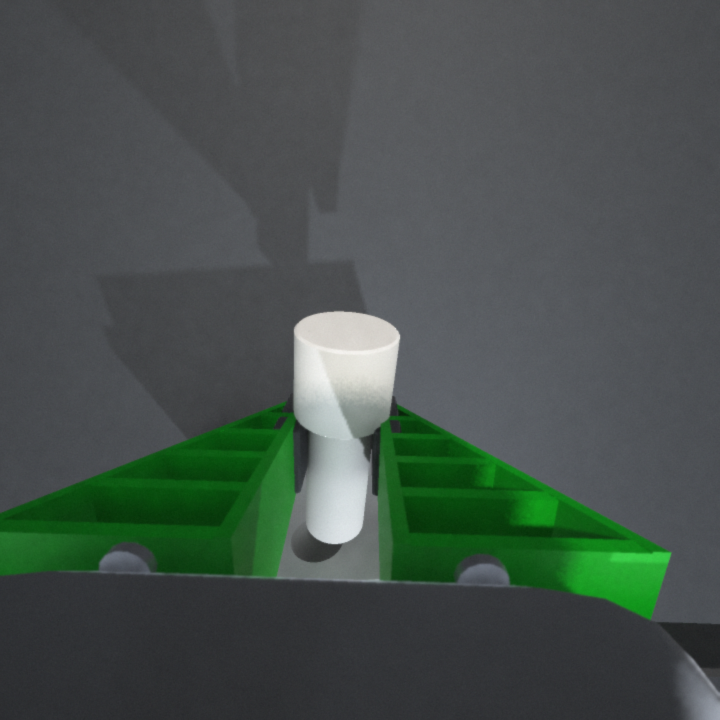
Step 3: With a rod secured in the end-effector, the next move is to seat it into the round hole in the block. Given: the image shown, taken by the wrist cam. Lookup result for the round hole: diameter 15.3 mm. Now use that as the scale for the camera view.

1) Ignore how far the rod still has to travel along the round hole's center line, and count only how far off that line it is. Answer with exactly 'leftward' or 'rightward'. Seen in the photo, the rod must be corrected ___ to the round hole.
leftward

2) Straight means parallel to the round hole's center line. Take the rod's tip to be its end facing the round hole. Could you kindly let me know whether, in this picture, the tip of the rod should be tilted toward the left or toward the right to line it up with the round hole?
The tip should be tilted toward the right.

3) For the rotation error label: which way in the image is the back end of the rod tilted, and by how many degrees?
Right, 8°

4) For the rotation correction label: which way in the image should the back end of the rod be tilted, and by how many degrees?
Left, 8°

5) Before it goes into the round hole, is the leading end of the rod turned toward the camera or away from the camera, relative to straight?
away

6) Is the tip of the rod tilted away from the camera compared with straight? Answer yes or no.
yes

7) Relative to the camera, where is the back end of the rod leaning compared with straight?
Toward the camera

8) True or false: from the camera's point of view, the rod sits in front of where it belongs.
True

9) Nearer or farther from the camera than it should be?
nearer

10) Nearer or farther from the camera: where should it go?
farther
